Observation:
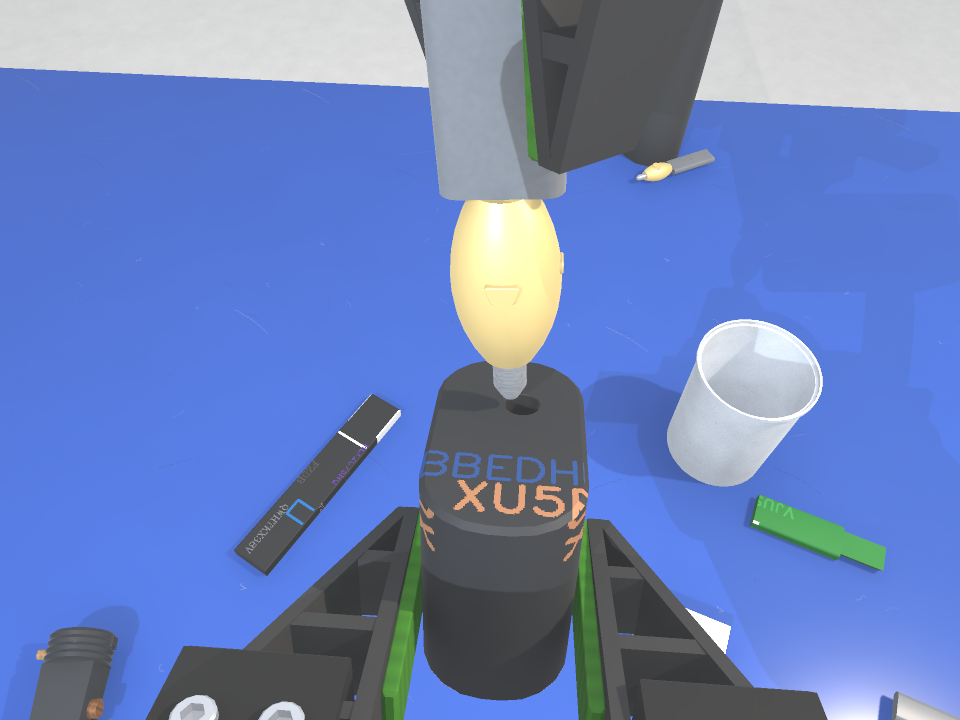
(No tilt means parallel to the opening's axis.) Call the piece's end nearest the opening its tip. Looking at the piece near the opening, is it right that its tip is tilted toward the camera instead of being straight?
No
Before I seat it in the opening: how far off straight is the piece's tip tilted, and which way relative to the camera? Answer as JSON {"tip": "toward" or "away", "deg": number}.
{"tip": "away", "deg": 9}
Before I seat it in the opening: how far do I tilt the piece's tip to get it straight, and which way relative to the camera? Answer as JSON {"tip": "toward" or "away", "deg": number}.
{"tip": "toward", "deg": 9}
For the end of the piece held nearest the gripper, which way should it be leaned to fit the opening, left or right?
right
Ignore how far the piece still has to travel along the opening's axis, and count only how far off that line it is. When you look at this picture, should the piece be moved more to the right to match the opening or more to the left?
right
